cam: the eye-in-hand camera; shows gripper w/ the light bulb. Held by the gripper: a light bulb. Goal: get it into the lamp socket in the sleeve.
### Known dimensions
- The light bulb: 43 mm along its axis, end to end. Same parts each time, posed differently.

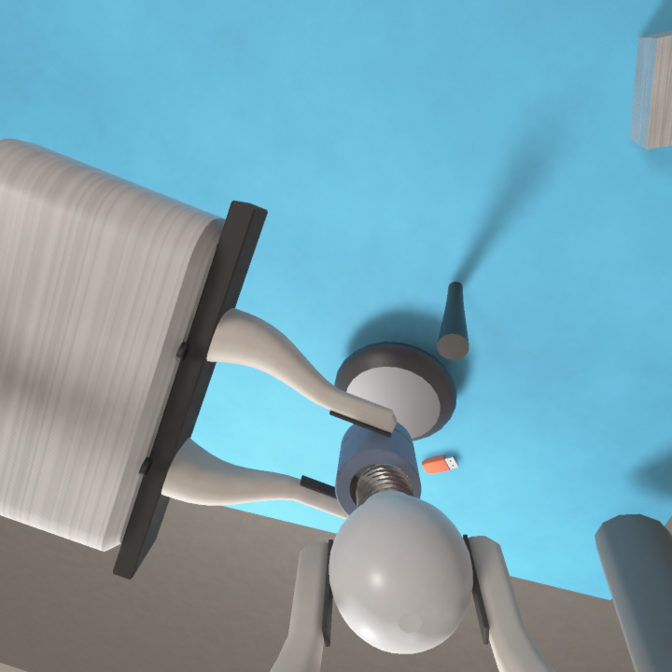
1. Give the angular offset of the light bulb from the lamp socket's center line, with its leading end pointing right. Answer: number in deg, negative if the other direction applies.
-4

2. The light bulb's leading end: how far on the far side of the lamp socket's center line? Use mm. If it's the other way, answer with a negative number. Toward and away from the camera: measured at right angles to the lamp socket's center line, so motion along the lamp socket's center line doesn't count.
-5

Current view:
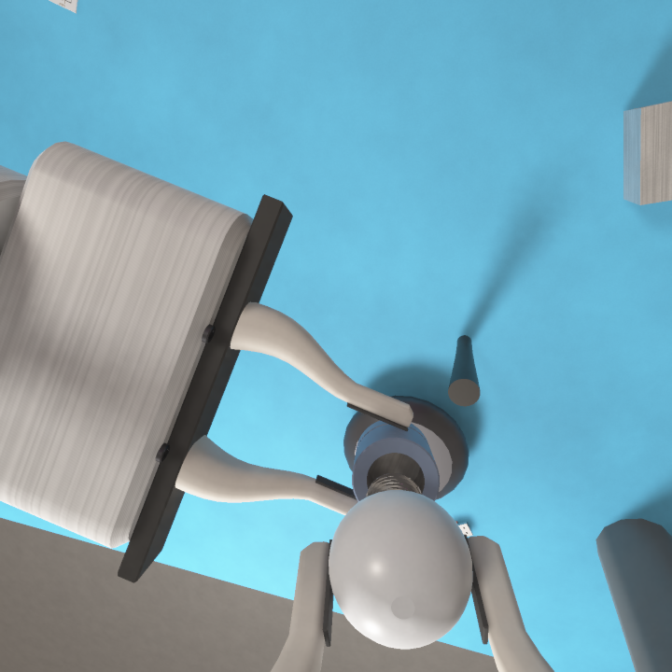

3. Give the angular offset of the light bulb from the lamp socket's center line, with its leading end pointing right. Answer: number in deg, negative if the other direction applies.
0

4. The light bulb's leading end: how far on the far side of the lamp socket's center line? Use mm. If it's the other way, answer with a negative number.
+2

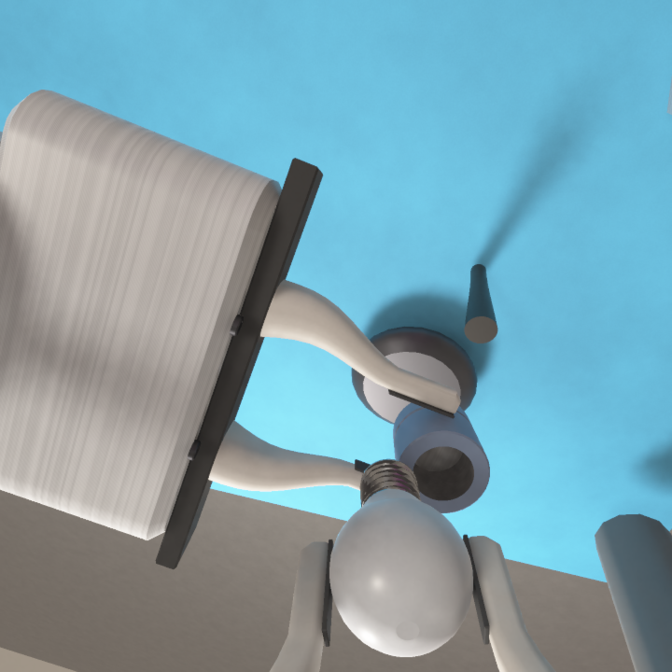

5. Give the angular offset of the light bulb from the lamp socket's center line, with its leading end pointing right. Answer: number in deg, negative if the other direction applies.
-2

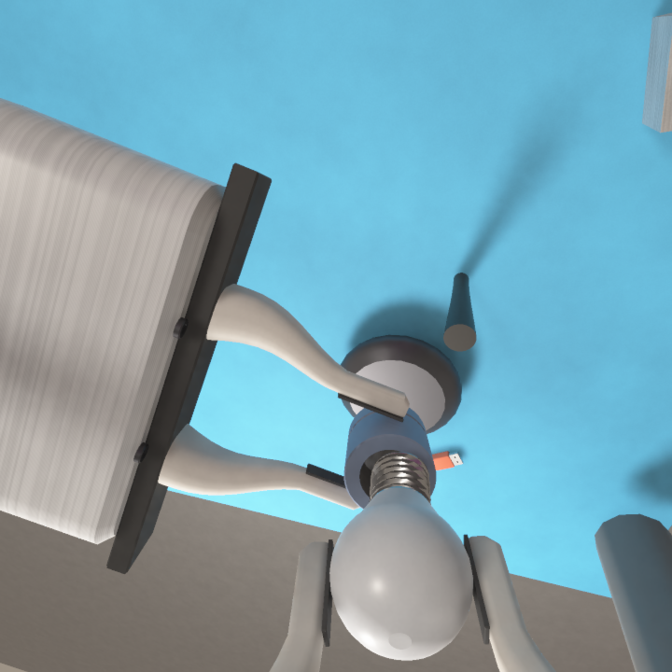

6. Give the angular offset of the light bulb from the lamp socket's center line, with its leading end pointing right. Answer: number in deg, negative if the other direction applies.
+4

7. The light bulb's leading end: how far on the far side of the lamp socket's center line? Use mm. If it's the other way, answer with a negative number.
-1

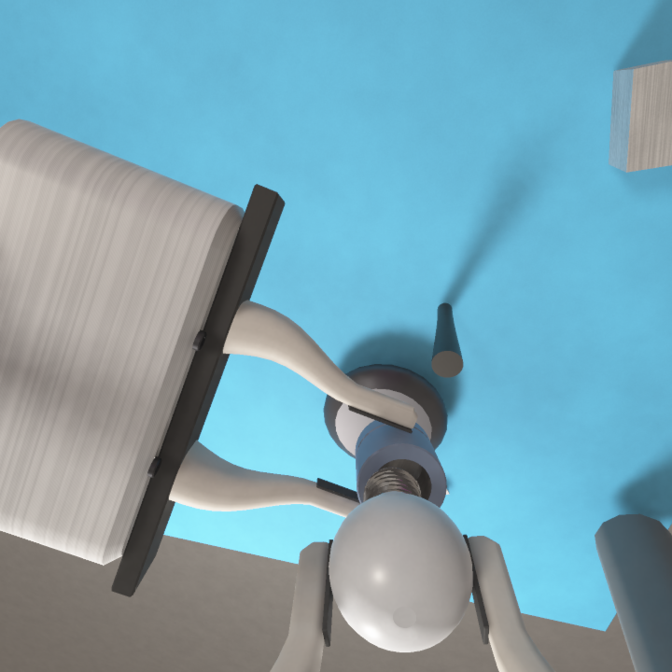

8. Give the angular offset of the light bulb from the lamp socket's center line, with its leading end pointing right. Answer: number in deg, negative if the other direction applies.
+2

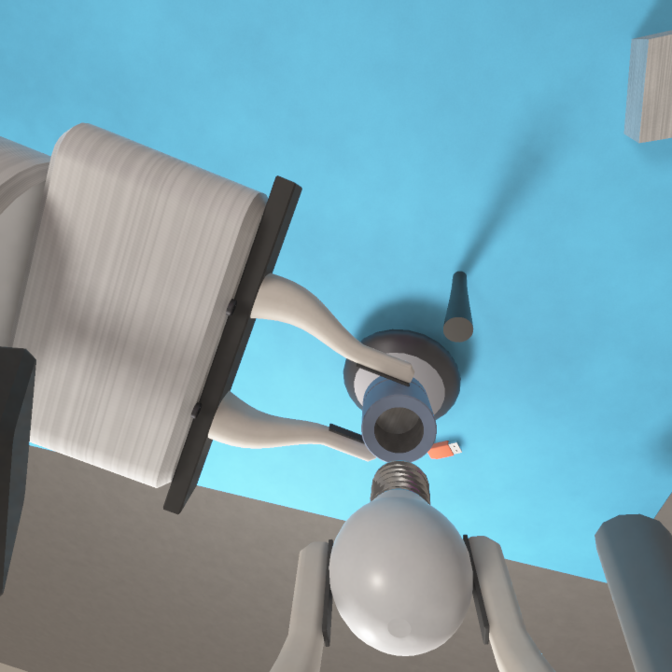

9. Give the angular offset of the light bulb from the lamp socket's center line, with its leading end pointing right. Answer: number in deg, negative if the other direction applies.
+3

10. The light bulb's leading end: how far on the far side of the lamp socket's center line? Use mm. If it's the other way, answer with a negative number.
+2
